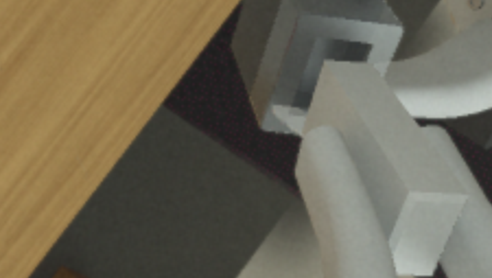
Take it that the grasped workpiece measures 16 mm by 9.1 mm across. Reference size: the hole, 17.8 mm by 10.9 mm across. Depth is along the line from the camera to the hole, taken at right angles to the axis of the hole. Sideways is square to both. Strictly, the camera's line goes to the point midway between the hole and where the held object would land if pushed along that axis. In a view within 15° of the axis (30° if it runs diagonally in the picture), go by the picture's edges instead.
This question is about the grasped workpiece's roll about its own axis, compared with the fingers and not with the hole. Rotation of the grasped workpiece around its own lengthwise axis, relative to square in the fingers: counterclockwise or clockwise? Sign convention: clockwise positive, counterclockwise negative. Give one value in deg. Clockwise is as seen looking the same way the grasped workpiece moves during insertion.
6
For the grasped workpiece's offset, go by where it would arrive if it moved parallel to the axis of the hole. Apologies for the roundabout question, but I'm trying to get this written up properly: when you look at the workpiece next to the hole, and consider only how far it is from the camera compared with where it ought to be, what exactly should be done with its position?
Move it closer to the camera
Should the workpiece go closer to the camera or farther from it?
Closer
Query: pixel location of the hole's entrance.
[329, 80]
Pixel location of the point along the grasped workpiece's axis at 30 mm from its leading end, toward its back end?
[400, 202]
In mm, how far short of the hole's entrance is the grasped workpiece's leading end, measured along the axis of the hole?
2.7 mm
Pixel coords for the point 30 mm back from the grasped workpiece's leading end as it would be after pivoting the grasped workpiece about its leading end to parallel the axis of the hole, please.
[391, 207]
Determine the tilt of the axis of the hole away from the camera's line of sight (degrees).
38 degrees
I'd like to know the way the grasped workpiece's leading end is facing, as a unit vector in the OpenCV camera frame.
[-0.05, -0.50, 0.86]
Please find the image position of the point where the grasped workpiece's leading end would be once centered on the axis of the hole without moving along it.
[334, 88]
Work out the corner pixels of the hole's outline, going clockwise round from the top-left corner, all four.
[316, 36], [373, 43], [341, 121], [288, 114]
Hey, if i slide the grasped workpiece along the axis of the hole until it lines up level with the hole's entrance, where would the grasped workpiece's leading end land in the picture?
[330, 87]
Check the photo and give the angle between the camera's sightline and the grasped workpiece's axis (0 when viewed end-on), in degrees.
39 degrees
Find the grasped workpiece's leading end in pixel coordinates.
[334, 95]
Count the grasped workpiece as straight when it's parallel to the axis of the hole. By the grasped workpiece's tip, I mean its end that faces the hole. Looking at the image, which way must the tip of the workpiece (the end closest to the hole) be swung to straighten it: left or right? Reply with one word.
right
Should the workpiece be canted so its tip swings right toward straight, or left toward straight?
Right
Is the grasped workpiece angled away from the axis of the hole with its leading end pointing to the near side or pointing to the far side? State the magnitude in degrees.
0 degrees
